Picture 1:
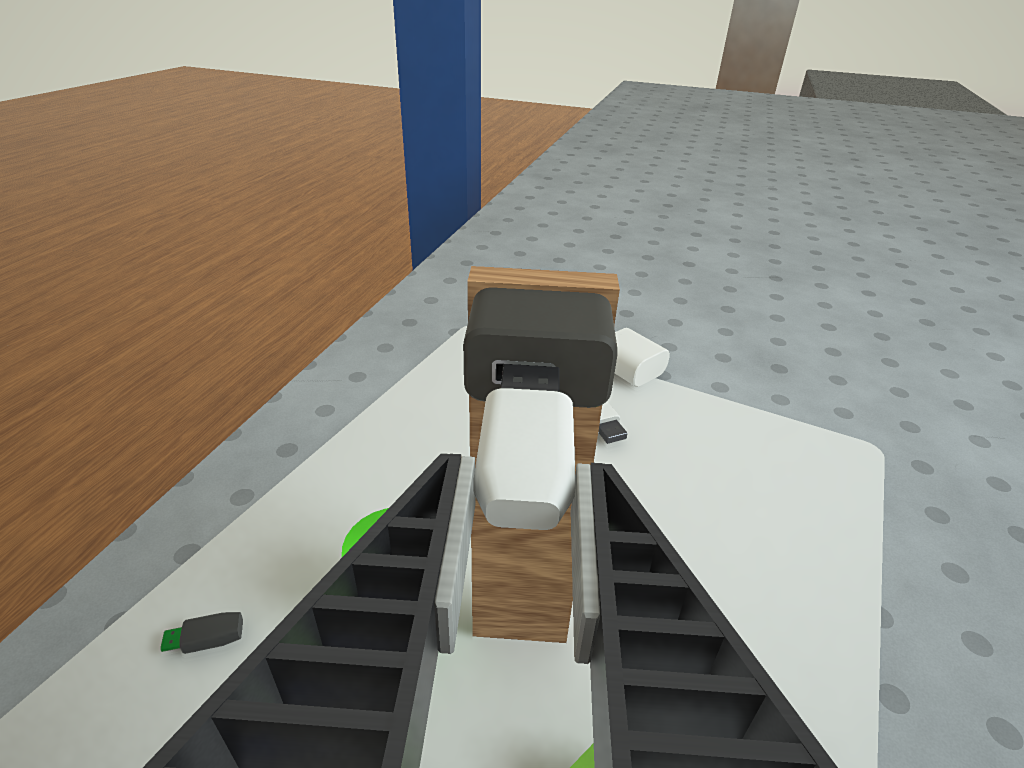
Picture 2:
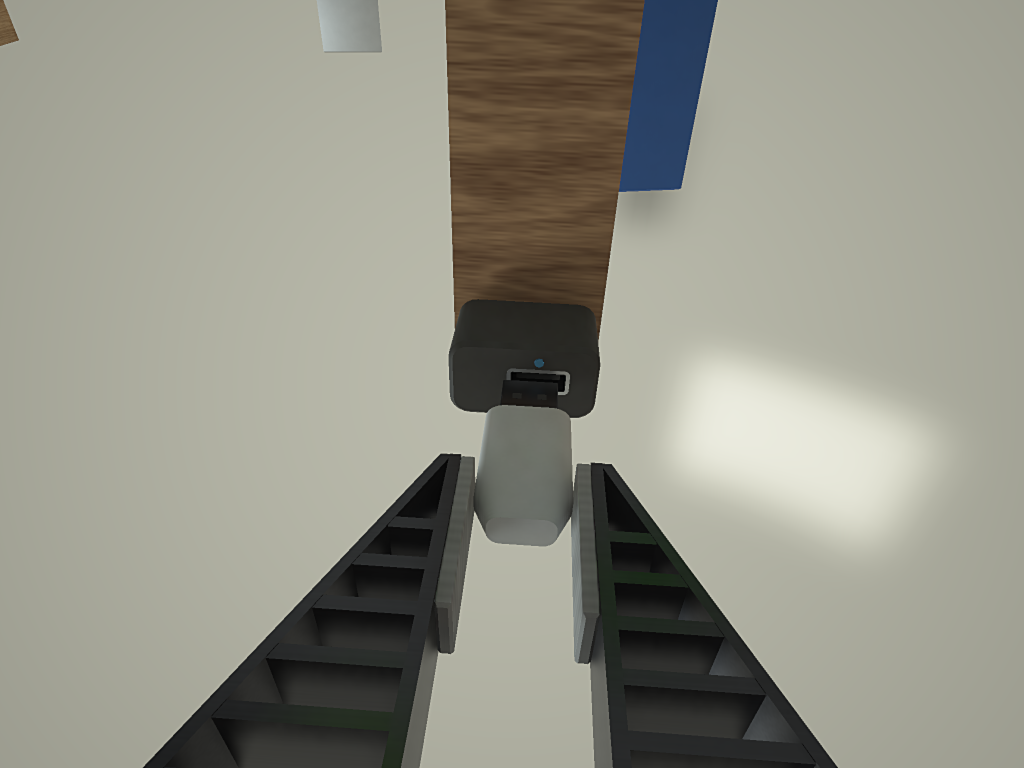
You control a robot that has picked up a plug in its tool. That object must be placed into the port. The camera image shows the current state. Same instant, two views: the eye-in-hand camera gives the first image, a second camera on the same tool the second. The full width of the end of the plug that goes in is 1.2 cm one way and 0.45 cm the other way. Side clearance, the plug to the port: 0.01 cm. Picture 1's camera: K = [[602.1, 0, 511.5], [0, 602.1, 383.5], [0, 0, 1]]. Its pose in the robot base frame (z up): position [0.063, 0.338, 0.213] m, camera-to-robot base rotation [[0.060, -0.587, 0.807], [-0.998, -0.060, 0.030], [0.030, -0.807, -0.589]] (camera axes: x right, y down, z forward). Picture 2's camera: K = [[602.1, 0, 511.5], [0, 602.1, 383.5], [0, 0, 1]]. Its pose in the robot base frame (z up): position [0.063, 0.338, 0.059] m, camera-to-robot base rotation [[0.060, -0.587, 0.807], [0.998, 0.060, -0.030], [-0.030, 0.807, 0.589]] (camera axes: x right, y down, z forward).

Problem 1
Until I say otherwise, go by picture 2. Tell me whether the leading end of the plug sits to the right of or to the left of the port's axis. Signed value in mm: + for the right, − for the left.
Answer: -2

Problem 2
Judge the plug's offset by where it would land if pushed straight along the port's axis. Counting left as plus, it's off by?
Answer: 2 mm

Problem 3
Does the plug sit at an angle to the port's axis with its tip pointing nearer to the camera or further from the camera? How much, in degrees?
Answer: 0°

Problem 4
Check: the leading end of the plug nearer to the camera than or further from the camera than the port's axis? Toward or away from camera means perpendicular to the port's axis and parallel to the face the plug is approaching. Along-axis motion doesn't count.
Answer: further
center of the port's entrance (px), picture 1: (523, 373)
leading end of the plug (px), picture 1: (530, 373)
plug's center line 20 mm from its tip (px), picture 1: (527, 433)
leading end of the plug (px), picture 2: (530, 388)
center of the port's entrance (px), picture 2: (537, 381)
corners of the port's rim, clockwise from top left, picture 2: (510, 371), (566, 374), (564, 392), (509, 388)
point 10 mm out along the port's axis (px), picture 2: (536, 409)
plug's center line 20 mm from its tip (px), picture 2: (526, 450)
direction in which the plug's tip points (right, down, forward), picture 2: [0.06, -0.59, 0.81]
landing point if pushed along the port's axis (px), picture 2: (530, 385)
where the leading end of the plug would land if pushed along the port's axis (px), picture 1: (531, 369)

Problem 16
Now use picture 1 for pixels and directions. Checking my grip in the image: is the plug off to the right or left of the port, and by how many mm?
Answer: Right, 2 mm

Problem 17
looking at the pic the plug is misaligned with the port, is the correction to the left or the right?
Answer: to the left

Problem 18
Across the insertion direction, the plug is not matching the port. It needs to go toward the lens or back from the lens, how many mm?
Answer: Back from the lens, 1 mm.

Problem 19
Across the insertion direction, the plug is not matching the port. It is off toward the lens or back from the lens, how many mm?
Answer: Toward the lens, 1 mm.
